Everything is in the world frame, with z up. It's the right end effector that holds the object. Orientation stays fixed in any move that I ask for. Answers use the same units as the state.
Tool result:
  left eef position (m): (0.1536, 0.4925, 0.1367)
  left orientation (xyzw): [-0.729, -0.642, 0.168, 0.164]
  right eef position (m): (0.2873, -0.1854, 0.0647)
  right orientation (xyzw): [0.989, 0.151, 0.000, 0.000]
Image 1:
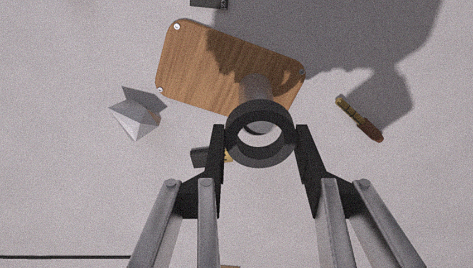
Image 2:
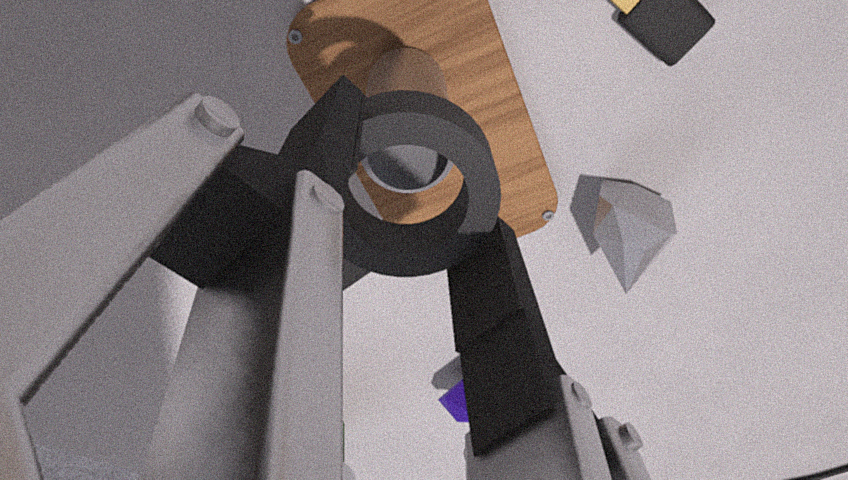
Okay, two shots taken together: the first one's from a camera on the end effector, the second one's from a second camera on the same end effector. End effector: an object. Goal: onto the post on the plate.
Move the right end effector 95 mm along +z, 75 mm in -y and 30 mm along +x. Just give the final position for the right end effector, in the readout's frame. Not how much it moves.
(0.3173, -0.2604, 0.1597)
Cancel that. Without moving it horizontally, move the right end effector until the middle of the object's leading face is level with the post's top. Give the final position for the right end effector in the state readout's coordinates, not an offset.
(0.2873, -0.1854, 0.0560)
